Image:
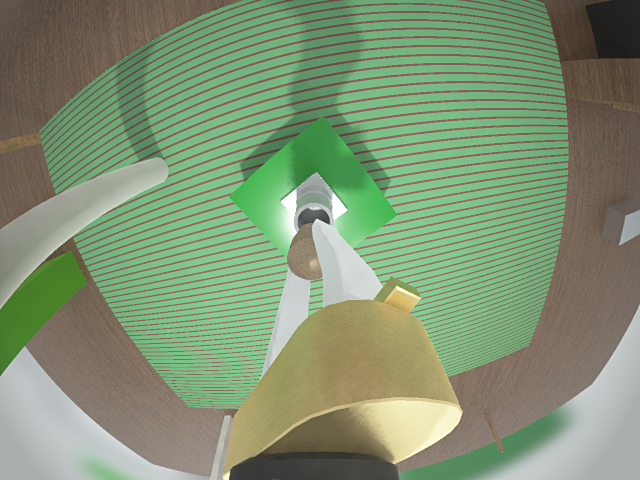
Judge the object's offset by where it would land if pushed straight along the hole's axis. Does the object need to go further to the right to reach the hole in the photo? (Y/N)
Y
